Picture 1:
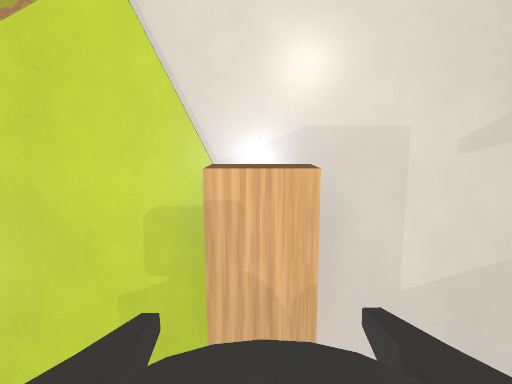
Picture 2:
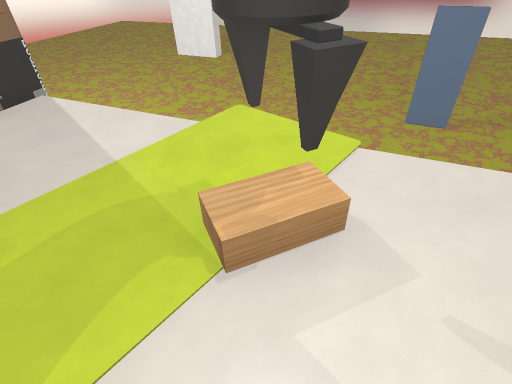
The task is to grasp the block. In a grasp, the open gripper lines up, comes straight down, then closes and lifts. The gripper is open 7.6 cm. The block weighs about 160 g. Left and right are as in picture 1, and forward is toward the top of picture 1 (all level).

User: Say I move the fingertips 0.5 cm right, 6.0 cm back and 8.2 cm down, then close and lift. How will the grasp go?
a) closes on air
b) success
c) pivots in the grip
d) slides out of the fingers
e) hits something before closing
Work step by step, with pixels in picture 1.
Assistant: Open fingertips: [208, 339] and [325, 337]
Their height above the table: 1.7 cm
Way in: clear.
The fingers overlap it by 1.9 cm from their tips.
Width at the pads: 6.3 cm
Once gripped, the pads press on it head-on.
Weight: about 160 g
Center of mass: [261, 256], 5.6 cm horizontally from the middle of where it's gripped
The pads can hold that.
Answer: b

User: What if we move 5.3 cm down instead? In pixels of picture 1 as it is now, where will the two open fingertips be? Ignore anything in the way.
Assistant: [188, 268] and [330, 264]

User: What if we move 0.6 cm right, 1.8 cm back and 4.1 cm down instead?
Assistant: [197, 310] and [347, 306]

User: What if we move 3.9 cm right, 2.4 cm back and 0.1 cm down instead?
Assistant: [262, 376] and [457, 371]
